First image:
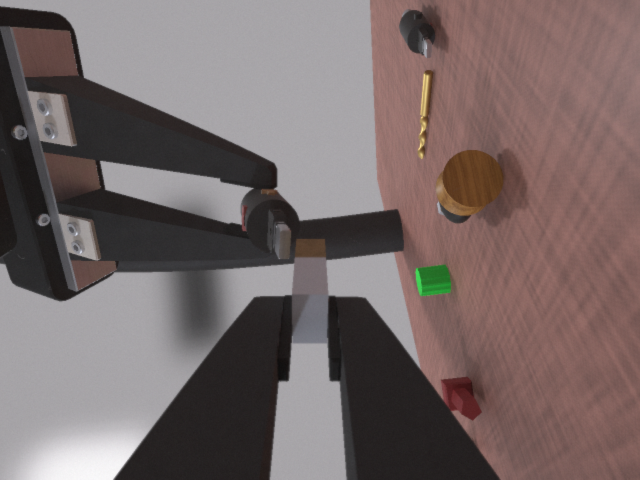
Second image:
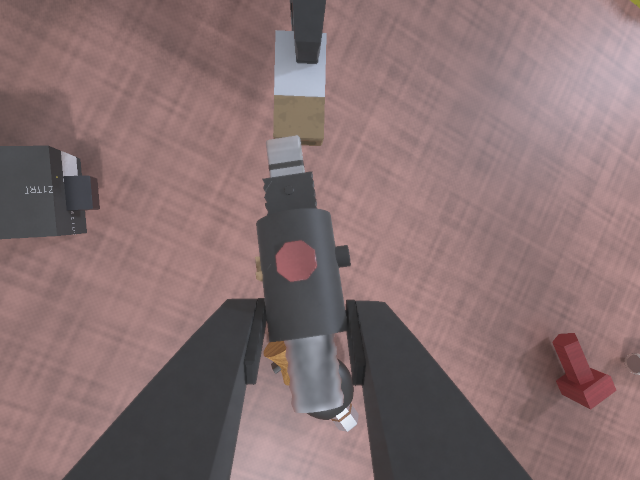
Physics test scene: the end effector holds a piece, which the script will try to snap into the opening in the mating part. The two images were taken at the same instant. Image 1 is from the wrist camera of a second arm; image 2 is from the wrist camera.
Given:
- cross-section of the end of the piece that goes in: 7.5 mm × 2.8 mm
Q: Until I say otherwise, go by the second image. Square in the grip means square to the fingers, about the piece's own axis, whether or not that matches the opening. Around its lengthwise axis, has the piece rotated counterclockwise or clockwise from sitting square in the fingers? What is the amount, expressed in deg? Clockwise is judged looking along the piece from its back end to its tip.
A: counterclockwise, 4°

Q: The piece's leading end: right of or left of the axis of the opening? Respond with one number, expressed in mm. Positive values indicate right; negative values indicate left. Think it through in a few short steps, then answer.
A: Tip at (283,140), opening at (298,142)
Gap along the axis ≈ 1.0 mm
Pushed straight in, it lands at (283,135)
Its miss has a component of 15.5 px left
Scale that way ≈ 4.45 px/mm
Offset = 15.5 / 4.45 = 3.5 mm
Answer: -3.5

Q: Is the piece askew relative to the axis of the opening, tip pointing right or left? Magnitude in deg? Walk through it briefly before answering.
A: Tip at (283,140)
50 mm back along its center line: (314,379)
If it were straight, that would be at (277,368)
The difference has a component of 35.7 px right
At about 4.85 px/mm, that's 35.7 / 4.85 = 7.4 mm
Its back end leans asin(7.4 / 50) = 9° that way, so its tip points left
Answer: left, 9°

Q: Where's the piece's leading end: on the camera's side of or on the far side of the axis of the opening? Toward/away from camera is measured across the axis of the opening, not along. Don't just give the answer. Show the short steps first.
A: The second image: tip at (283,140), opening at (298,142)
The first image: tip at (284,244), opening at (310,259)
Let g be the gap along the axis, d the offset away from the second image's camera, and s the offset to the right in the second image
s ≈ -3.5 mm
In the second image it looks -0.3 mm out along the axis: 0.98 g + 0.21 d = -0.3
In the first image it looks -6.2 mm across the axis (right is positive): 1.0 d + 0.02 s = -6.2
Solving: g = 1.0 mm, d = -6.1 mm
Answer: camera's side

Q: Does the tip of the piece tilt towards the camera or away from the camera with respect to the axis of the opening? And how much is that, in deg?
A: away, 14°

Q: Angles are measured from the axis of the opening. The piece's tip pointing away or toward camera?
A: away

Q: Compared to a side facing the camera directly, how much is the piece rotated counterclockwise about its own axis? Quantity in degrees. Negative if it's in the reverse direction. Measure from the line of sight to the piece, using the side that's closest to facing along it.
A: +4
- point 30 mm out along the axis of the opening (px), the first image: (310,213)
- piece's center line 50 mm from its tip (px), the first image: (260,204)
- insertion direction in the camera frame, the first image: [0.02, 0.43, -0.90]
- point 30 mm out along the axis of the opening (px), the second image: (295,270)
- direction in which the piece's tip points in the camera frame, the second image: [-0.14, -0.97, 0.21]
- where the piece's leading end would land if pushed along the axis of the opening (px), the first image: (284,246)

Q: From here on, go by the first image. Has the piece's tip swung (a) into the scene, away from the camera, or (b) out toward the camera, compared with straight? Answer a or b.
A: b
